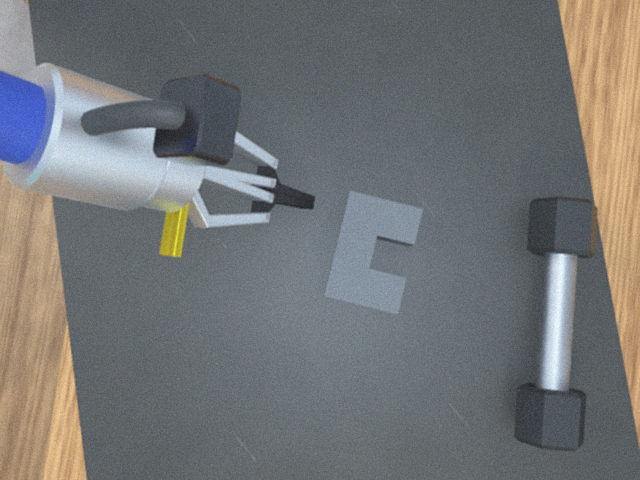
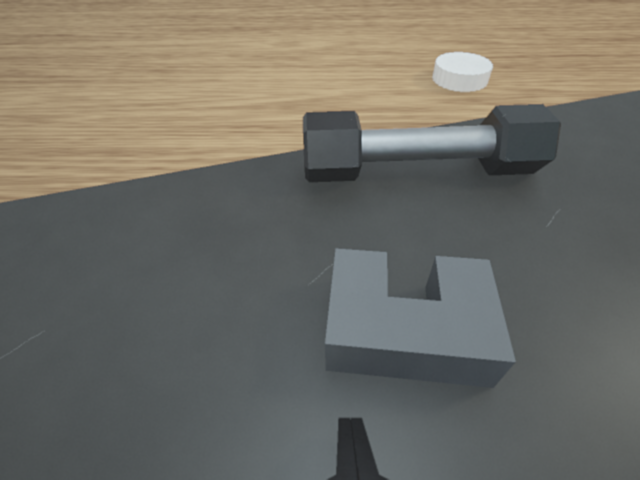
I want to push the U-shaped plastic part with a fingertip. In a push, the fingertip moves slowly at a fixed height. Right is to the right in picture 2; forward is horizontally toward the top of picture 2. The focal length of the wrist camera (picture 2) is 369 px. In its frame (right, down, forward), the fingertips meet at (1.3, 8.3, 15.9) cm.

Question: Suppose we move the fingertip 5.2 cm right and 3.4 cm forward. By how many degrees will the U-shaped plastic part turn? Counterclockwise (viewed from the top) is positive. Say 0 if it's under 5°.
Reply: 18

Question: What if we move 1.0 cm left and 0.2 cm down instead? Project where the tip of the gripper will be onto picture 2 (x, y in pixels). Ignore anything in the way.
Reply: (327, 433)

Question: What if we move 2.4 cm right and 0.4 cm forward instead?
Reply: (404, 421)

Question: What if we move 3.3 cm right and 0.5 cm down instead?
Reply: (424, 435)
